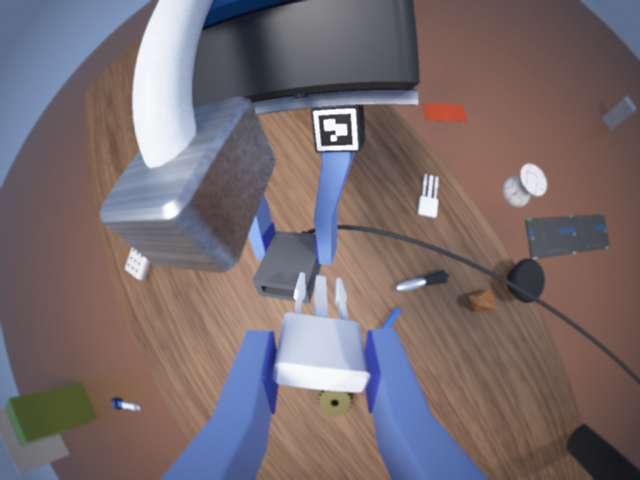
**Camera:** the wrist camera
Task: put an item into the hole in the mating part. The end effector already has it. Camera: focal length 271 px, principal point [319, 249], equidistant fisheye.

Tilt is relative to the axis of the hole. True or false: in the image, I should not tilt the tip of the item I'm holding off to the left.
True
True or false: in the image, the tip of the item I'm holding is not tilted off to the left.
False
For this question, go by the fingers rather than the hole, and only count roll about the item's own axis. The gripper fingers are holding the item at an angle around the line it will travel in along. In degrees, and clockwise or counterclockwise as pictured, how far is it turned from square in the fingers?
10 degrees, clockwise
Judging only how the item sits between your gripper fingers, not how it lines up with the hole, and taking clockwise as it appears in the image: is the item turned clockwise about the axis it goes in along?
Yes
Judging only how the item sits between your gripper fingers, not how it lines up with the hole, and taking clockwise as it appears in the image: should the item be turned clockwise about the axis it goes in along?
No
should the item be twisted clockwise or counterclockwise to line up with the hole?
counterclockwise
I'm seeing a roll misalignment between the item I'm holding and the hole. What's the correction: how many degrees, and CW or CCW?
12° CCW
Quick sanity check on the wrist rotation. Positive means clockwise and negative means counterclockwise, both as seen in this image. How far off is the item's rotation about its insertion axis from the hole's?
12°
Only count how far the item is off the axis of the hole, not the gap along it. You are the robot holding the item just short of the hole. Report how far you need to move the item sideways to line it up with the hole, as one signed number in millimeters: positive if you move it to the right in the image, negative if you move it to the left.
-14.0 mm
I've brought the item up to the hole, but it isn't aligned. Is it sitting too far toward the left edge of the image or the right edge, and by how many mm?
The right edge, 14.0 mm
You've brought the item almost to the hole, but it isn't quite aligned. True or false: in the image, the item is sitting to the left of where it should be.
False
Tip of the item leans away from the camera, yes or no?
Yes
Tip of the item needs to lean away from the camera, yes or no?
No
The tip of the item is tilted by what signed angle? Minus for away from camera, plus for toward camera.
-28°
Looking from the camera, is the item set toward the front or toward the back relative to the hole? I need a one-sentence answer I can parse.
It is set toward the front.
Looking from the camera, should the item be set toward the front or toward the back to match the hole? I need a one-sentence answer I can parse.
It should be set toward the back.
